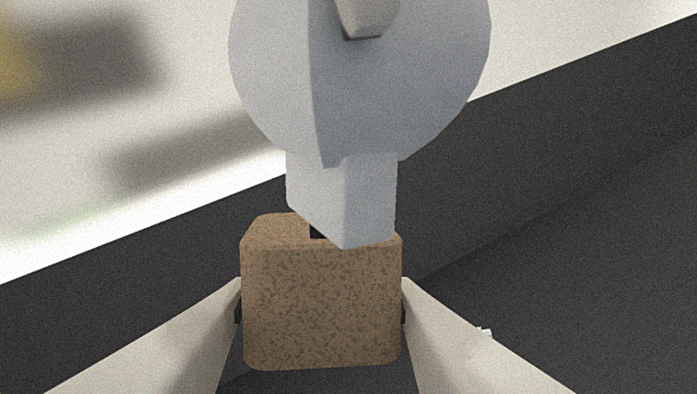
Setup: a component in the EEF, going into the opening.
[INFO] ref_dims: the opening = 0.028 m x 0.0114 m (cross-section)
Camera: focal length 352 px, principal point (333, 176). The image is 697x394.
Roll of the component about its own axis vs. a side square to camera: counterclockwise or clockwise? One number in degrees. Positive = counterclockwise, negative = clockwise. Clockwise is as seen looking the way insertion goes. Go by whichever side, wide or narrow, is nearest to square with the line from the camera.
28
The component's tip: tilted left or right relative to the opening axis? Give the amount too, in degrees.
1 degree left
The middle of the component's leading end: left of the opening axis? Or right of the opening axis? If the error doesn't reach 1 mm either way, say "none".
right
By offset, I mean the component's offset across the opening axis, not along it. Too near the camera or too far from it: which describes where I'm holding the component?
Too near the camera.
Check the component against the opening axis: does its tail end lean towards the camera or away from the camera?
towards
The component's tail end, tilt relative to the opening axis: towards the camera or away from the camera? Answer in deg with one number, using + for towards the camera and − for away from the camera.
8
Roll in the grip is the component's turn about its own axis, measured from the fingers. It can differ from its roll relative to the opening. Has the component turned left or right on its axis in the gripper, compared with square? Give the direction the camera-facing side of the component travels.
right
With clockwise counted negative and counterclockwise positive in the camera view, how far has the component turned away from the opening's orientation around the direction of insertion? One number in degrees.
+23°
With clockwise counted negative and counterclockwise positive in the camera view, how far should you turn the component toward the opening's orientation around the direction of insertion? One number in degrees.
-23°
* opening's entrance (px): (327, 226)
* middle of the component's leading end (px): (333, 220)
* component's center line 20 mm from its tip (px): (334, 119)
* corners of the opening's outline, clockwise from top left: (309, 217), (340, 216), (350, 238), (309, 239)
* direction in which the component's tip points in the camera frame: [-0.01, 0.97, 0.24]
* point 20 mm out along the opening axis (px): (326, 164)
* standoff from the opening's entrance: 11.8 mm
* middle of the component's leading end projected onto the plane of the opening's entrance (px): (333, 276)
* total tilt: 8 degrees
